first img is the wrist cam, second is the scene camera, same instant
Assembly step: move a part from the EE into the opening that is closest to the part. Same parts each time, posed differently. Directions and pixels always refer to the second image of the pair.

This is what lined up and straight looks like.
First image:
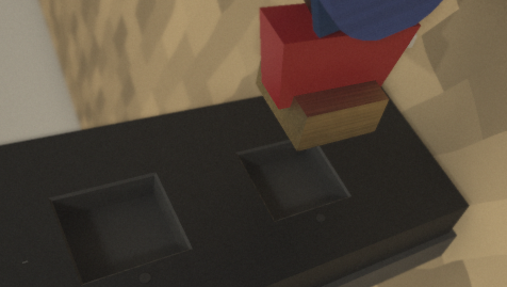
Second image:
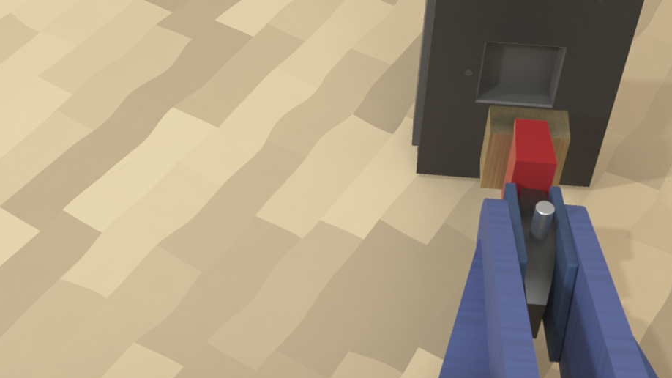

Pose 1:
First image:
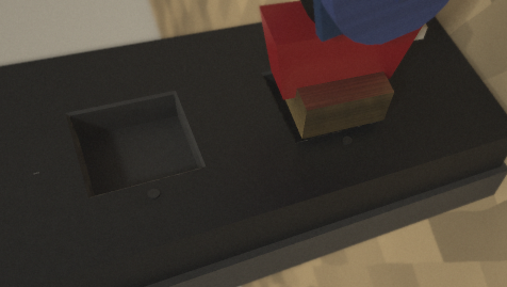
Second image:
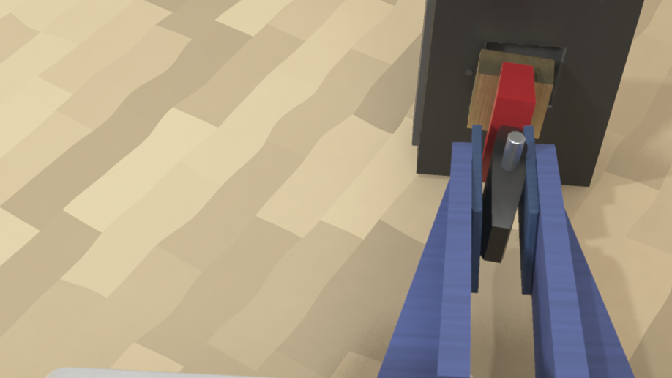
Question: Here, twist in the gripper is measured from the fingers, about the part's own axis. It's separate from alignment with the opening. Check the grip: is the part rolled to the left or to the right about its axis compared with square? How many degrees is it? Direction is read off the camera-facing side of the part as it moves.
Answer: 7° right
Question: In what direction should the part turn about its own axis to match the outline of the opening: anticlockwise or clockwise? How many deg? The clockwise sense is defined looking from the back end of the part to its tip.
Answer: 2° anticlockwise
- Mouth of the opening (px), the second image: (519, 75)
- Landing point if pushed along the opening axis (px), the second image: (511, 75)

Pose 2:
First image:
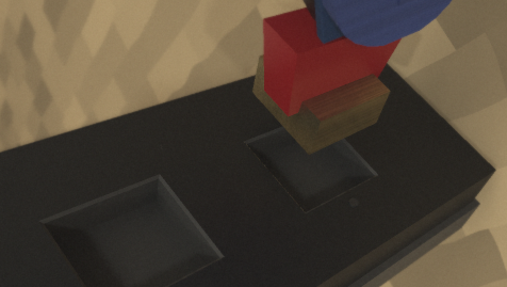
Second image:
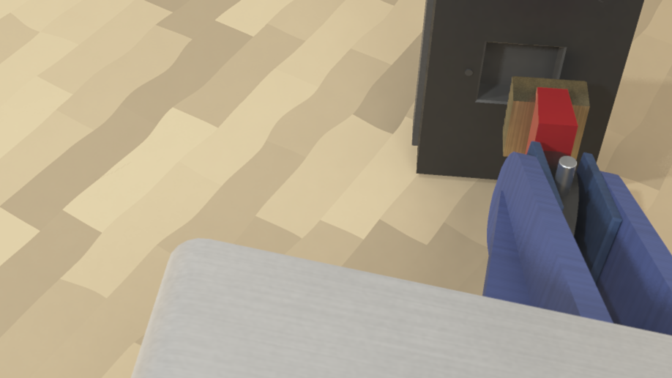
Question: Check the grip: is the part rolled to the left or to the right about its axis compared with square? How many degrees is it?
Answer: 11° left
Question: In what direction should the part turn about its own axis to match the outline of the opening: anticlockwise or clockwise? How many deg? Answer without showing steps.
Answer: 0°
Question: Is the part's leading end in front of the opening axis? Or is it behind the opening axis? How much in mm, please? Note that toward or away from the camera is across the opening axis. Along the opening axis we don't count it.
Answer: 4.6 mm behind
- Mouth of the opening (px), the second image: (519, 75)
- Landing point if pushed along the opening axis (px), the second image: (542, 87)

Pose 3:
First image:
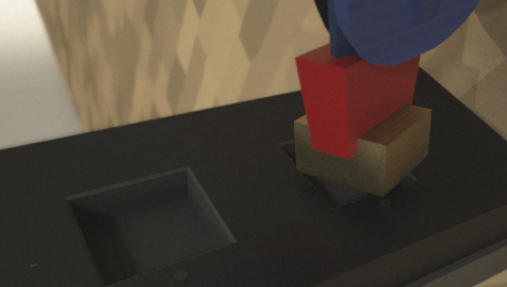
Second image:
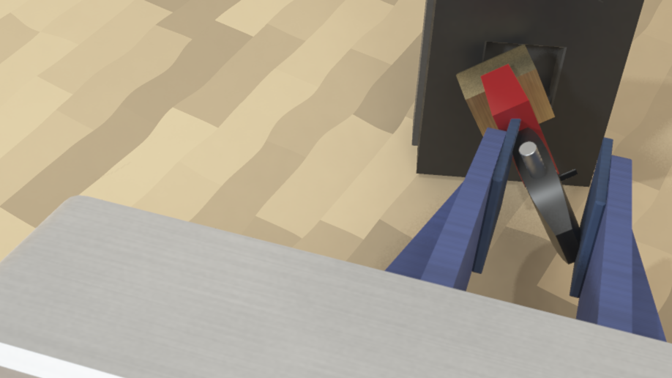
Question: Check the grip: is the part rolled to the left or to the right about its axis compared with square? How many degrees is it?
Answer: 25° left
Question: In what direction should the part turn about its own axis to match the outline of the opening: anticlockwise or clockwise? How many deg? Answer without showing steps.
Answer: 25° clockwise
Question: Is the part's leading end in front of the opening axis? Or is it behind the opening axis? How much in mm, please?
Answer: 1.1 mm in front
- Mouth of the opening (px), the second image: (519, 75)
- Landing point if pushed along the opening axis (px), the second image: (499, 73)

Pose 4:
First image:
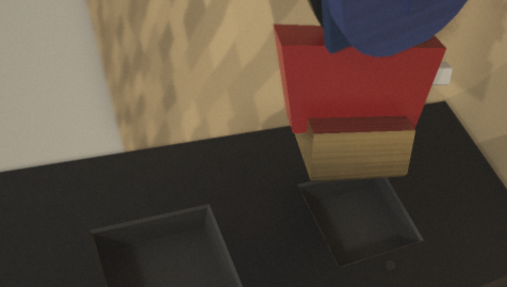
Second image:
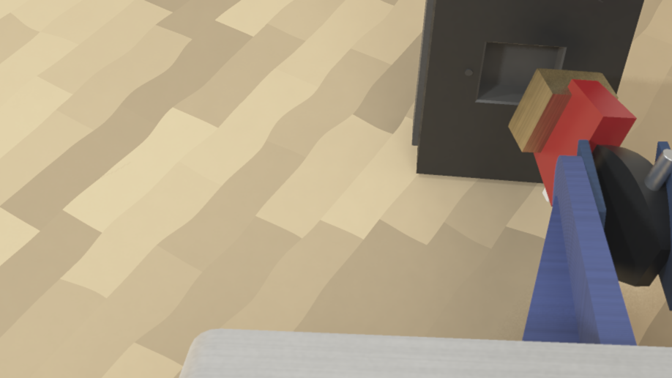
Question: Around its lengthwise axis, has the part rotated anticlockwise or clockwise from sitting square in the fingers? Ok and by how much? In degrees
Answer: 19° clockwise
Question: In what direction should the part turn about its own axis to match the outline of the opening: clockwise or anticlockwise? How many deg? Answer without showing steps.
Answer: 15° anticlockwise
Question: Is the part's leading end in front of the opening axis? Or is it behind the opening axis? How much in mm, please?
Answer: 1.4 mm in front
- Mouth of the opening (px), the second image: (519, 75)
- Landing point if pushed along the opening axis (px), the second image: (550, 68)
